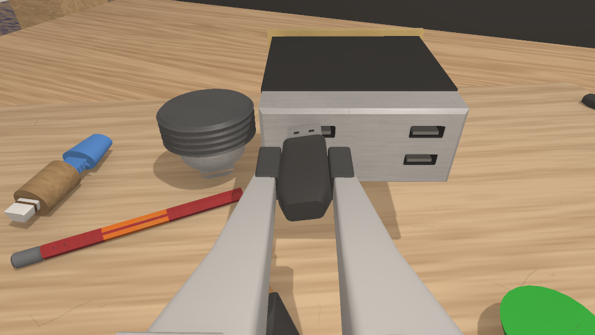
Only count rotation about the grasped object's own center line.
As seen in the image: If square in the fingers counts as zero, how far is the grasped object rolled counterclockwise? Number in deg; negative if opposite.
8.8
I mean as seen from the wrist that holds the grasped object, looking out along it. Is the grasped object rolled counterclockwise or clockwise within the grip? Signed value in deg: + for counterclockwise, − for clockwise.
8.8
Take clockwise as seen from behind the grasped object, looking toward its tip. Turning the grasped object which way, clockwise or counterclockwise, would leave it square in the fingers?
clockwise
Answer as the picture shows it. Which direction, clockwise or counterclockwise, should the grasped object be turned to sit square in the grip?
clockwise
